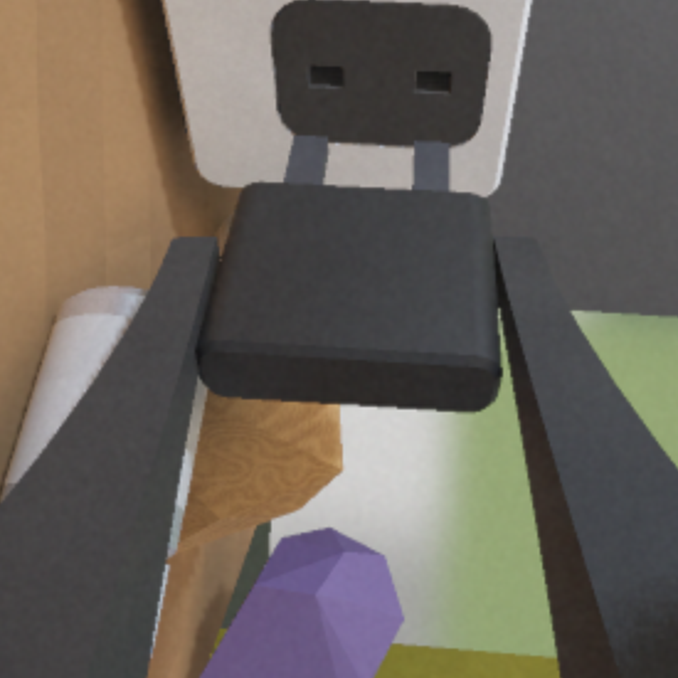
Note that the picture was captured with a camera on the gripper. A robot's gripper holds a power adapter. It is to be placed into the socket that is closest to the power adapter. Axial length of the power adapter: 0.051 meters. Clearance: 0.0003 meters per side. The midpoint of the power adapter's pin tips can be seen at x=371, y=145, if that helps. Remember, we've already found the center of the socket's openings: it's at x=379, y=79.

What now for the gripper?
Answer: It's lined up and straight, so slide it straight in.
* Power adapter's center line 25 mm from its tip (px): x=361, y=243
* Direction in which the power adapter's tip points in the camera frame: [0.07, -0.68, 0.73]
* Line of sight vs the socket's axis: 34 degrees
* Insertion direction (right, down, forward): [0.08, -0.68, 0.73]

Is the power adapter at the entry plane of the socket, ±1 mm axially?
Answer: No
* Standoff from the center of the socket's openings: 22.0 mm
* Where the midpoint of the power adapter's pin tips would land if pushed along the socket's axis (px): x=379, y=79
